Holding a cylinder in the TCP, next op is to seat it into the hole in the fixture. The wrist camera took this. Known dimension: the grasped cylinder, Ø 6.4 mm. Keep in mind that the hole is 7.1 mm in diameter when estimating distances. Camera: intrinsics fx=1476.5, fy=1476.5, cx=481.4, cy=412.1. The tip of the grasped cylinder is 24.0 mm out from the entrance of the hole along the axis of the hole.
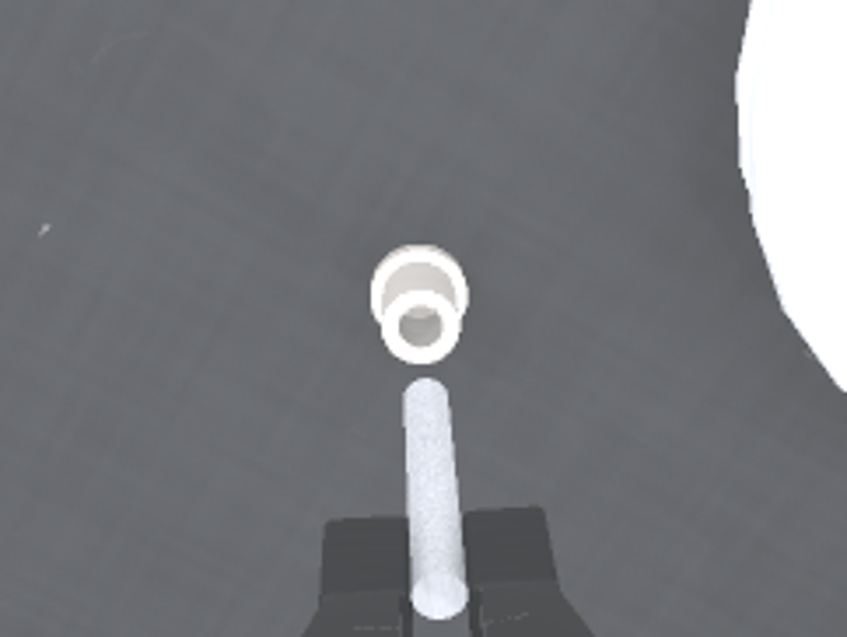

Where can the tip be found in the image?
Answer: [425, 398]
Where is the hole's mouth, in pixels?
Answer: [420, 328]
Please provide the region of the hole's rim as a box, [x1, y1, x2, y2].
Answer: [398, 307, 442, 349]
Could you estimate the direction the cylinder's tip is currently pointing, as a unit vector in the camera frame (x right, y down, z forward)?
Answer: [-0.06, -0.44, 0.89]
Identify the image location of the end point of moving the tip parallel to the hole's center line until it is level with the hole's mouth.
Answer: [422, 340]
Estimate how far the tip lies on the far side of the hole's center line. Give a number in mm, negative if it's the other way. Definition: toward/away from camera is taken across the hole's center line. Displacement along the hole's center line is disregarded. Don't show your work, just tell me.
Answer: 2.1
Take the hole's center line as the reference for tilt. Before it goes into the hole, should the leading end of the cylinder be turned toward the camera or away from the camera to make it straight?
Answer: away
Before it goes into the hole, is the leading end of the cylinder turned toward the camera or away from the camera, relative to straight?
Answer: toward
